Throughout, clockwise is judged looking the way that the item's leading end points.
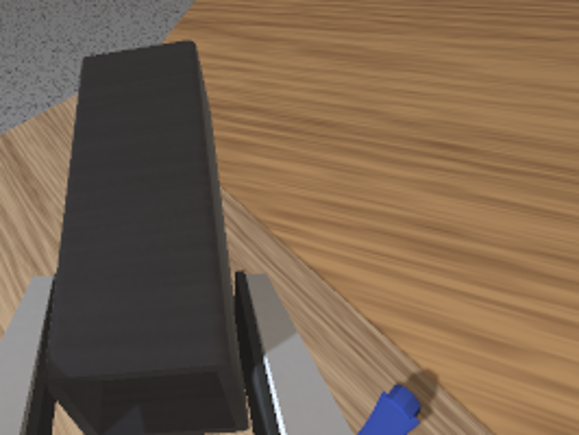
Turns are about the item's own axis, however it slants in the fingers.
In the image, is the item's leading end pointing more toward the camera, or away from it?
Away
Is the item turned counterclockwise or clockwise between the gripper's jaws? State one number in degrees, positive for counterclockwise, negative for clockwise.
11.4
